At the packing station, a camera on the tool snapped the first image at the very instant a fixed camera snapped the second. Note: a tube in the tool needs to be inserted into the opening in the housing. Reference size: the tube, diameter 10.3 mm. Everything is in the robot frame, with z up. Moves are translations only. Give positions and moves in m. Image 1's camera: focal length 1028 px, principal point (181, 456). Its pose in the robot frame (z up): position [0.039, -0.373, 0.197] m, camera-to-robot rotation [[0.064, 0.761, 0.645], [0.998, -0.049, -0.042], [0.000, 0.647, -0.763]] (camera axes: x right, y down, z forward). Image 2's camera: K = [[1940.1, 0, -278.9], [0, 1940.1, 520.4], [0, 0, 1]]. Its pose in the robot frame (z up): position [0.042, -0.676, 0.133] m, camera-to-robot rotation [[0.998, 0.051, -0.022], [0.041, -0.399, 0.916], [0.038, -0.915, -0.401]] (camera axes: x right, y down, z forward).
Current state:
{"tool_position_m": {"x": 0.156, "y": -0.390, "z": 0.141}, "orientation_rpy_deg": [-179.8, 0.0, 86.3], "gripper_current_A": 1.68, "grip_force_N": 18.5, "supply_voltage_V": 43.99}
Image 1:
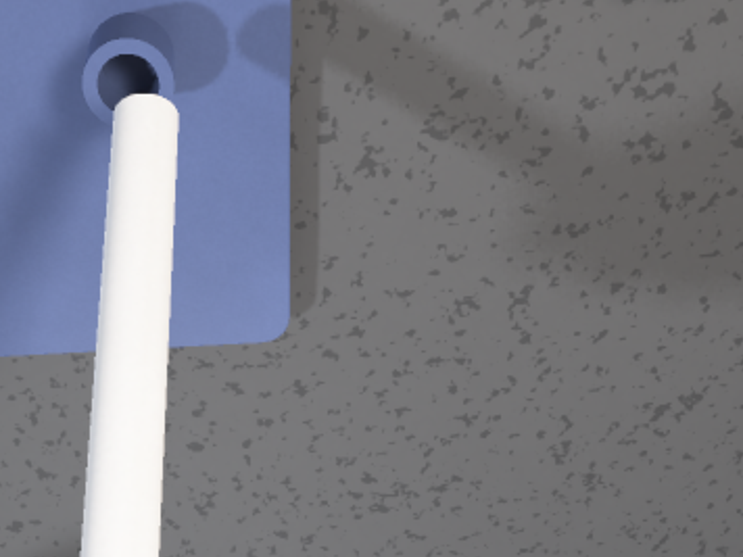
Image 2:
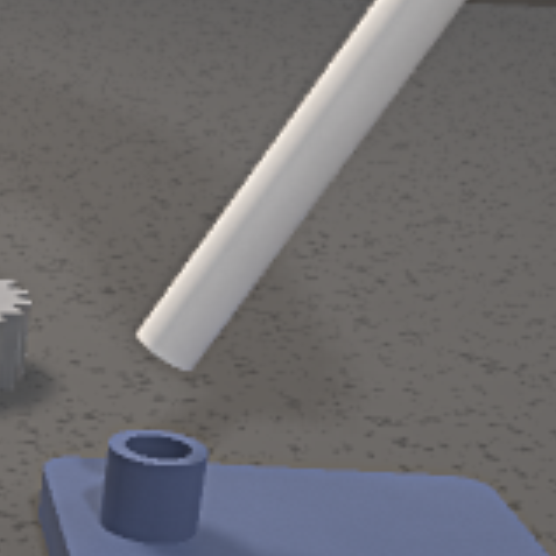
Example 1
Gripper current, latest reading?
1.68 A
